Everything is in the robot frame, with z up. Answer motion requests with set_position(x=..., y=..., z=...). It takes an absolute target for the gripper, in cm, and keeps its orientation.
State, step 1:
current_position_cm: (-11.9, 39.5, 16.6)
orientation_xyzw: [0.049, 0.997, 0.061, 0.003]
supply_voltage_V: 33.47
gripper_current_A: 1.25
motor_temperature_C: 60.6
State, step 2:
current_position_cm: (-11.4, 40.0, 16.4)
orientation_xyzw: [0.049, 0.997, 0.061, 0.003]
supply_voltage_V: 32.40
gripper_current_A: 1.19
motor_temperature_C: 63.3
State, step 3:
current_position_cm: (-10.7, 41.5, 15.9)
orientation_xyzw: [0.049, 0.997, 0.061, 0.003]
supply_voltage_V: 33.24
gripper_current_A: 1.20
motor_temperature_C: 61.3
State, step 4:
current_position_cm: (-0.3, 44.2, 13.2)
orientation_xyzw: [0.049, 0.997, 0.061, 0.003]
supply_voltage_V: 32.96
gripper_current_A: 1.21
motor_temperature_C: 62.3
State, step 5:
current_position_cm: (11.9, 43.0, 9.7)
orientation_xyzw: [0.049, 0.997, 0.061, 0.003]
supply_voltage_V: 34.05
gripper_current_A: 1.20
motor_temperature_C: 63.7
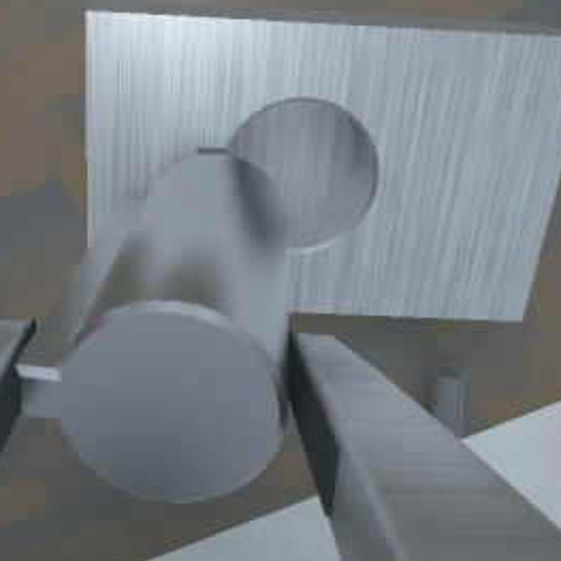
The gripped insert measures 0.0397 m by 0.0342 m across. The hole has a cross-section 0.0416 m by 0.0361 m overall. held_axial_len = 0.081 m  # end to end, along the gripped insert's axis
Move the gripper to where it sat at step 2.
set_position(x=-11.4, y=40.0, z=16.4)

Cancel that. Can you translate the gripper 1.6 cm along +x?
set_position(x=13.5, y=43.0, z=9.7)

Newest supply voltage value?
34.05 V
